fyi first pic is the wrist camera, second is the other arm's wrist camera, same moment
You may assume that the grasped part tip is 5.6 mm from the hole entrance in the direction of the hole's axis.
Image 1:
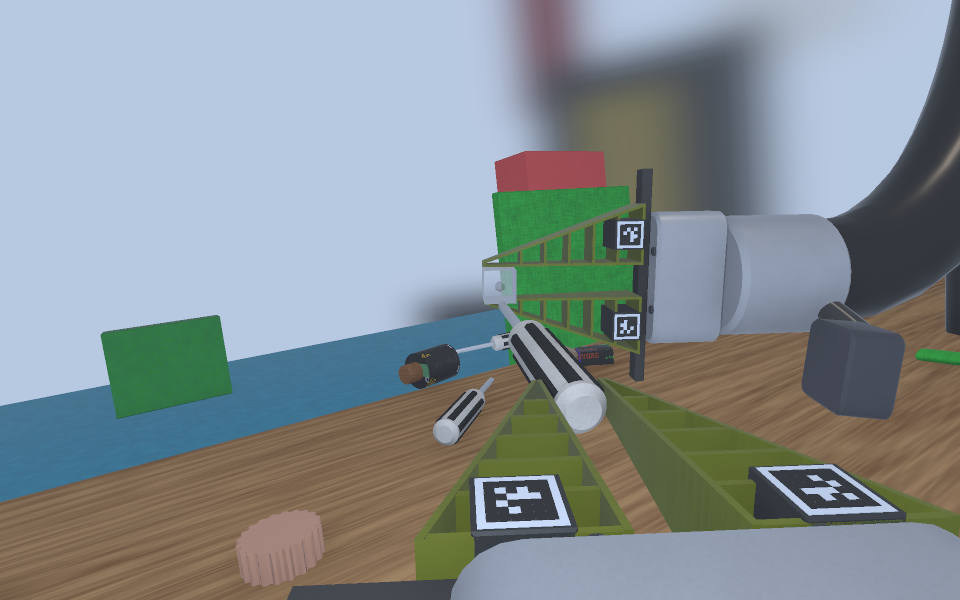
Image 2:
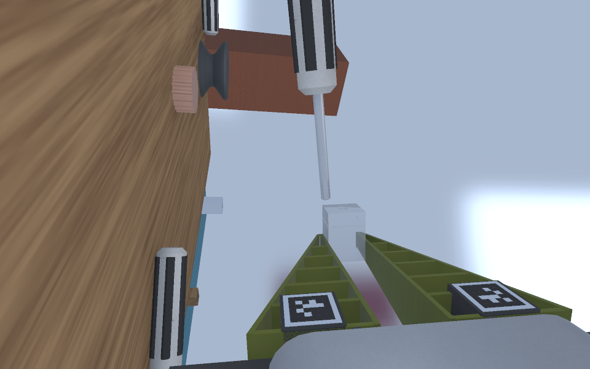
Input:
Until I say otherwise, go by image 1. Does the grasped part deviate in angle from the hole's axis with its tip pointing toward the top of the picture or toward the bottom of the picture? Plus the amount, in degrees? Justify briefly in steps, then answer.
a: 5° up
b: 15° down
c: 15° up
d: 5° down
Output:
Tip at [502, 305]
50 mm back along its center line: [525, 335]
If it were straight, that would be at [511, 327]
The difference has a component of 8.6 px toward the bottom of the picture
At about 2.15 px/mm, that's 8.6 / 2.15 = 4.0 mm
Its tail end leans asin(4.0 / 50) = 5° that way, so its tip points toward the top of the picture
=> a
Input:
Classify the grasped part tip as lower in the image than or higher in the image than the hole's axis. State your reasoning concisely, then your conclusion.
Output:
Tip at [502, 305], hole at [500, 287]
Gap along the axis ≈ 5.6 mm
Pushed straight in, it lands at [501, 303]
Its miss has a component of 15.8 px toward the bottom of the picture
Scale that way ≈ 1.77 px/mm
Offset = 15.8 / 1.77 = 8.9 mm
=> Lower
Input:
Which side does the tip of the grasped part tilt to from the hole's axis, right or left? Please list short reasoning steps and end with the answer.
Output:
Tip at [502, 305]
50 mm back along its center line: [525, 335]
If it were straight, that would be at [511, 327]
The difference has a component of 14.0 px right
At about 2.21 px/mm, that's 14.0 / 2.21 = 6.3 mm
Its tail end leans asin(6.3 / 50) = 7° that way, so its tip points left
=> Left
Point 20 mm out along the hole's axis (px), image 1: [503, 293]
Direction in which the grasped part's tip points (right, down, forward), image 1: [-0.17, -0.26, 0.95]
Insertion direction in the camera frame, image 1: [-0.04, -0.19, 0.98]
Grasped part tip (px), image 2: [325, 198]
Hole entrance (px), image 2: [342, 208]
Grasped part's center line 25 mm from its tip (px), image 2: [322, 151]
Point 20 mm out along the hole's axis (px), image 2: [342, 170]
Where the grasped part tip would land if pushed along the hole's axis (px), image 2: [326, 209]
